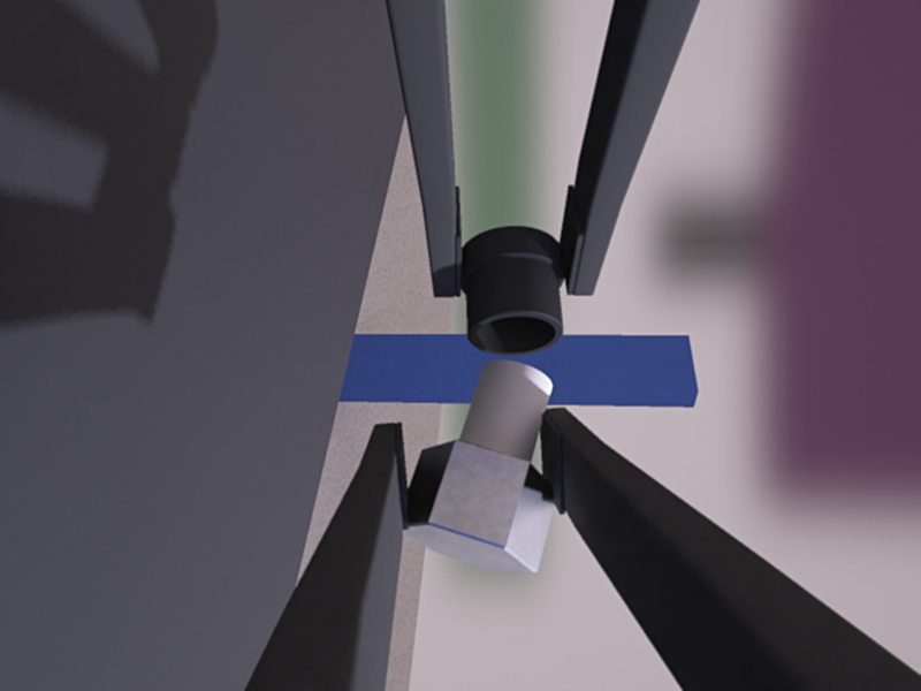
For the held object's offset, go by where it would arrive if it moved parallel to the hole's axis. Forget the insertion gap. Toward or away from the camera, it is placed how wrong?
Too far away from the camera

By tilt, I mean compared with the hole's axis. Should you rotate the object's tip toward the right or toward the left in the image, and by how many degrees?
Toward the left, 19°
